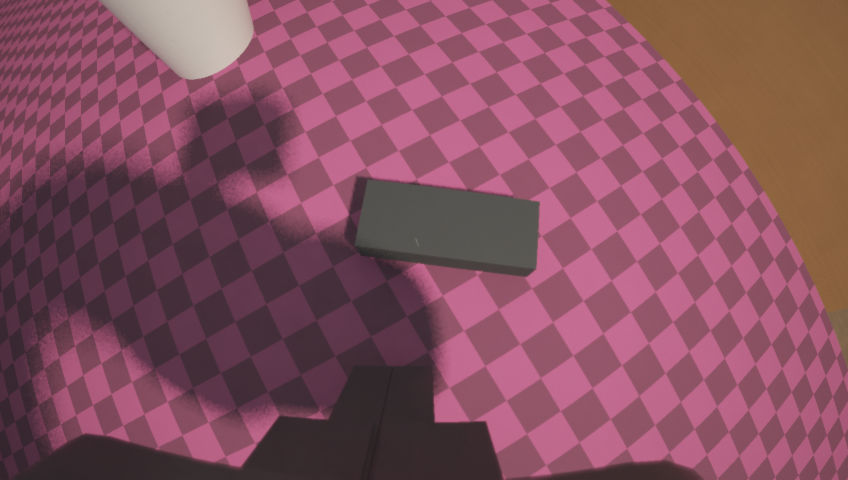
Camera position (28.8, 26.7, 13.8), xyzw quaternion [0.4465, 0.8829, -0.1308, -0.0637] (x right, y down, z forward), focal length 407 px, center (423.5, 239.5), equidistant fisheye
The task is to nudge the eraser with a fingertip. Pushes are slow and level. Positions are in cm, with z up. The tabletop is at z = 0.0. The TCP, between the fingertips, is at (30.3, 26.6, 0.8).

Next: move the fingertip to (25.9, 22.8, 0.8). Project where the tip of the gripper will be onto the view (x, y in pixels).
(384, 219)

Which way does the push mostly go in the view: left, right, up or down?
up

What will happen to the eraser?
It slides, and turns clockwise by about 35° (seen from above).

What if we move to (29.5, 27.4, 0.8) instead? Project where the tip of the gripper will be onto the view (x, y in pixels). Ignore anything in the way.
(428, 389)

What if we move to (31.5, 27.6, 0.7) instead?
(396, 443)
